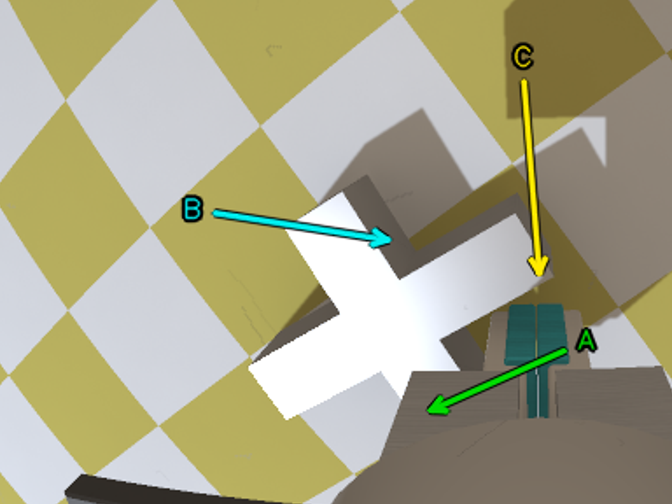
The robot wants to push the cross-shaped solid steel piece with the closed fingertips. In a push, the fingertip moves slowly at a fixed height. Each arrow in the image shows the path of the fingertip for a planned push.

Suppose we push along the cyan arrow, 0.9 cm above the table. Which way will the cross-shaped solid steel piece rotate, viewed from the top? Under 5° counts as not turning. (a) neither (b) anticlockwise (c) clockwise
c

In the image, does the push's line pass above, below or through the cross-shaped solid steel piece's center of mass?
Above it

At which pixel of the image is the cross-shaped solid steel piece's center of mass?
(398, 308)

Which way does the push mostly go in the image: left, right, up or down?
right

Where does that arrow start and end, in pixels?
From (215, 213) to (387, 239)
